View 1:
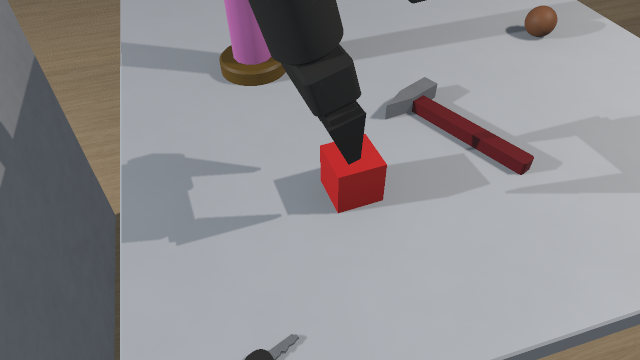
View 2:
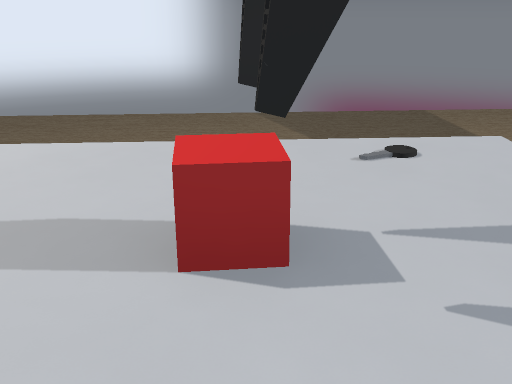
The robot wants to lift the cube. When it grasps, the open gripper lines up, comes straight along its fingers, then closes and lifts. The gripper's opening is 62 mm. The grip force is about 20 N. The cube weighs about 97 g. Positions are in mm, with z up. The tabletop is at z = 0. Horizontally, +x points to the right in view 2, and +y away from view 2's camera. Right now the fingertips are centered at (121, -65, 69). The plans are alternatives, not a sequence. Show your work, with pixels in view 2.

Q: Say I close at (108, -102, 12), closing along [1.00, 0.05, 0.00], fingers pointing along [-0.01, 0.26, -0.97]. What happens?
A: Open fingertips: (148, 260) and (304, 255)
Their height above the table: 12 mm
Way in: clear.
Between the pads: nothing. They close 7 mm to the side of it.
Answer: The fingers miss it, and close on air.

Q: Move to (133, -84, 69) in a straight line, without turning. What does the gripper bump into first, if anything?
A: Path of the gripper's tip: (258, 97) to (289, 106)
Height above the table: 69 mm to 69 mm
Nothing is in the way.
Answer: Nothing

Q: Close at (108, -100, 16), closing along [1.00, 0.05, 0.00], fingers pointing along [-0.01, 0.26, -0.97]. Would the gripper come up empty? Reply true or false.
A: Open fingertips: (147, 249) and (304, 245)
Their height above the table: 16 mm
Way in: clear.
Between the pads: nothing. They close 6 mm to the side of it.
Answer: true

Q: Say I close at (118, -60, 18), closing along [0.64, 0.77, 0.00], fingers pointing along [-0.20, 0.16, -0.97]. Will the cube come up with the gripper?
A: Open fingertips: (204, 228) and (291, 189)
Their height above the table: 18 mm
Way in: a finger hits the cube at (212, 164).
Answer: No.

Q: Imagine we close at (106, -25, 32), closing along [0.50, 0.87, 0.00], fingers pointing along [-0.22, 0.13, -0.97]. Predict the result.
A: Open fingertips: (193, 172) and (259, 142)
Their height above the table: 32 mm
Way in: a finger hits the cube at (209, 144).
Answer: A finger hits the cube on the way in.

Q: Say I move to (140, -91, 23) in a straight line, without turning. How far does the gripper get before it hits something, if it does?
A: Path of the gripper's tip: (258, 97) to (306, 221)
Height above the table: 69 mm to 23 mm
After 27 mm, a finger hits the cube at (276, 136).
Answer: About 27 mm
